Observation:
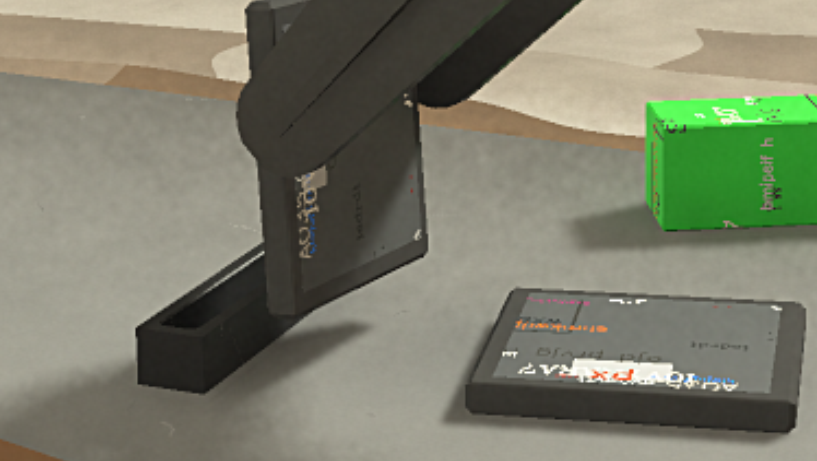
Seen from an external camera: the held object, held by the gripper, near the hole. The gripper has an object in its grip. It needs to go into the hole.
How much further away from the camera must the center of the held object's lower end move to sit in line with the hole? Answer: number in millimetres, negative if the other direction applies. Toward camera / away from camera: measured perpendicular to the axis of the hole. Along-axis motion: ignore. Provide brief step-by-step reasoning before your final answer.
Leading end at [352, 286], hole at [241, 281]
Gap along the axis ≈ 1.9 mm
Pushed straight in, it lands at [353, 295]
Its miss has a component of 18.6 px towards the camera
Scale that way ≈ 1.68 px/mm
Offset = 18.6 / 1.68 = 11.1 mm
Answer: 11.1

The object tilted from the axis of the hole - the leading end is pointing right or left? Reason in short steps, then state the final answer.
Leading end at [352, 286]
20 mm back along its center line: [345, 190]
If it were straight, that would be at [350, 192]
The difference has a component of 4.4 px left
At about 4.96 px/mm, that's 4.4 / 4.96 = 0.9 mm
Its upper end leans asin(0.9 / 20) = 3° that way, so its leading end points right
Answer: right

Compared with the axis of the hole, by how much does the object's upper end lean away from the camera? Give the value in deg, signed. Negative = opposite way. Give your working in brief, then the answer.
Leading end at [352, 286]
20 mm back along its center line: [345, 190]
If it were straight, that would be at [350, 192]
The difference has a component of 3.1 px away from the camera
At about 1.51 px/mm, that's 3.1 / 1.51 = 2.1 mm
Its upper end leans asin(2.1 / 20) = 6° that way, so its leading end points towards the camera
Answer: 6

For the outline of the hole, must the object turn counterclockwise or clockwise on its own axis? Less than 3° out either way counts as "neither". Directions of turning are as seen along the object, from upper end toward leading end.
counterclockwise
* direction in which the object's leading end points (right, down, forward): [0.07, 0.99, 0.10]
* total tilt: 6°
